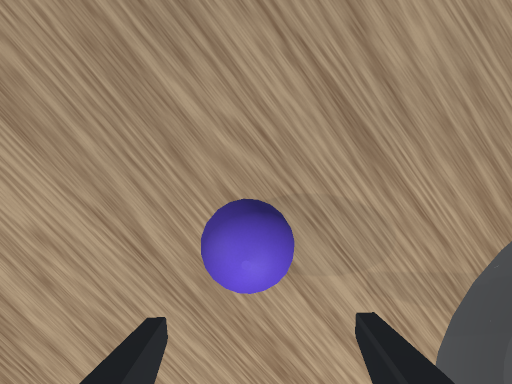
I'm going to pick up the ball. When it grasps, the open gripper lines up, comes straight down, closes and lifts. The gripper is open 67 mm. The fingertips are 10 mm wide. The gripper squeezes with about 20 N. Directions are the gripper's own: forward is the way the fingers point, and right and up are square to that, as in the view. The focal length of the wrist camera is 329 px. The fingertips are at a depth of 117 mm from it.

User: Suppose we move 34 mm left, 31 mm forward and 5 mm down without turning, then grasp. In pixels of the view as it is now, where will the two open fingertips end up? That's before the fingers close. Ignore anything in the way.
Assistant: (110, 297) and (258, 294)

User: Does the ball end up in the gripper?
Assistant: No
